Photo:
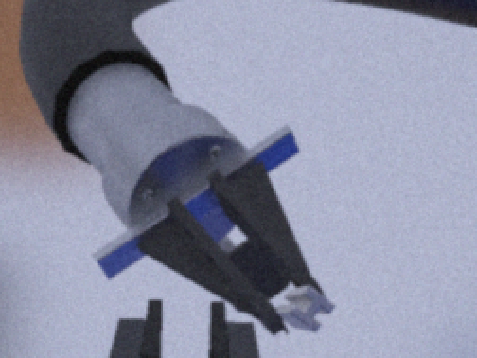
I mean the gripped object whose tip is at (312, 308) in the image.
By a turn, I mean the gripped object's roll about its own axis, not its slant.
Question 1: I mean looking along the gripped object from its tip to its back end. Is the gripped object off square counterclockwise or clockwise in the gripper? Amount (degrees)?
counterclockwise, 19°
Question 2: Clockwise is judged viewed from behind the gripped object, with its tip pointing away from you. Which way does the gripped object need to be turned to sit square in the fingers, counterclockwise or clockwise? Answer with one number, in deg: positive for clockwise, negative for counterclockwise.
-19
